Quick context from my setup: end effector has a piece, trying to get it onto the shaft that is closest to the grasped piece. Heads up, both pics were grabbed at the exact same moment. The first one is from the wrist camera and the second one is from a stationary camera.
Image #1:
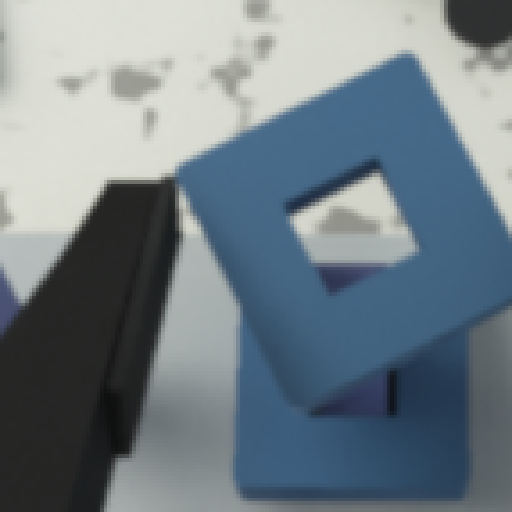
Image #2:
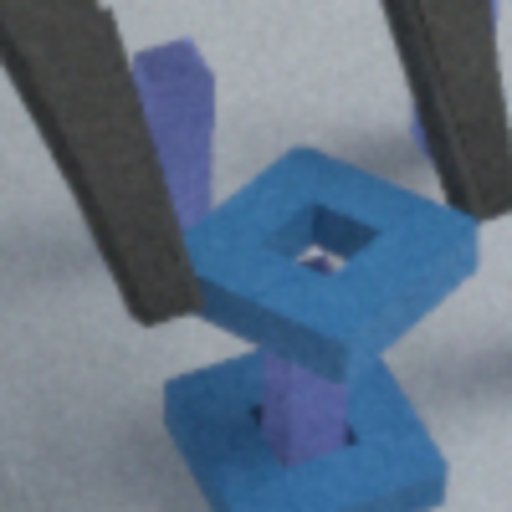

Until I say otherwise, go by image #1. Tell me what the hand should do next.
Tilt the piece's back end 10° away from the viewer, pivoting on its lower end. Twist it 27° clockwise, as seen from its back end. Move the piece 0.8 mm to the left and 3.5 mm toward the viewer. Then guide it straight on.
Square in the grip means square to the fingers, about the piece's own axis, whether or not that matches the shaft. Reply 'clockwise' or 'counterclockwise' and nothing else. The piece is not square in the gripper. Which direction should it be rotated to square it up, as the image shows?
clockwise
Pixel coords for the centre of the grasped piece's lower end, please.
(356, 239)
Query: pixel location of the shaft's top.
(348, 293)
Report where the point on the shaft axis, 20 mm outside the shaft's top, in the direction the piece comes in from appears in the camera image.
(342, 195)
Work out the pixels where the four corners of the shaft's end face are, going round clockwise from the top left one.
(326, 271), (371, 271), (371, 315), (325, 314)
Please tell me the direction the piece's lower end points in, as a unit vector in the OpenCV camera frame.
[0.00, 0.22, 0.98]
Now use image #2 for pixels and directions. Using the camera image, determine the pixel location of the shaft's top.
(310, 275)
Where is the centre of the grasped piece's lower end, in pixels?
(321, 285)
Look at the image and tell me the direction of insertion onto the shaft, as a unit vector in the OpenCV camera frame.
[-0.03, 0.77, 0.63]
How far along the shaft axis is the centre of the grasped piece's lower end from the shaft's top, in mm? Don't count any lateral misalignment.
2.6 mm
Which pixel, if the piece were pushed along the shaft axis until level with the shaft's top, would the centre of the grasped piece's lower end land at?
(320, 304)
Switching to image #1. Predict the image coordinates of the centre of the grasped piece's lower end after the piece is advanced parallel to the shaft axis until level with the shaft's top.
(356, 251)
